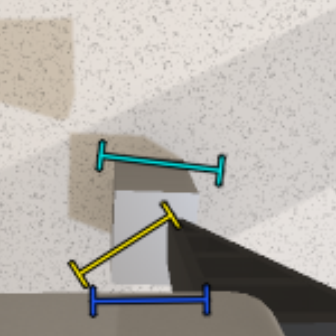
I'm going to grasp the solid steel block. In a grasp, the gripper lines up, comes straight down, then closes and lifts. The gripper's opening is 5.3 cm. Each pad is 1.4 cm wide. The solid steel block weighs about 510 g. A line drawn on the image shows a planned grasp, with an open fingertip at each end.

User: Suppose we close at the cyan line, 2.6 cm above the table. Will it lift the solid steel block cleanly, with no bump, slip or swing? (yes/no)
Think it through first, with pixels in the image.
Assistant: Open fingertips: (100, 155) and (220, 170)
Way in: clear.
The fingers overlap it by 2.0 cm from their tips.
Width at the pads: 3.3 cm
Once gripped, the pads press on it head-on.
Weight: about 510 g
Center of mass: (149, 216), 2.1 cm horizontally from the middle of where it's gripped
The pads can hold that.
Answer: yes
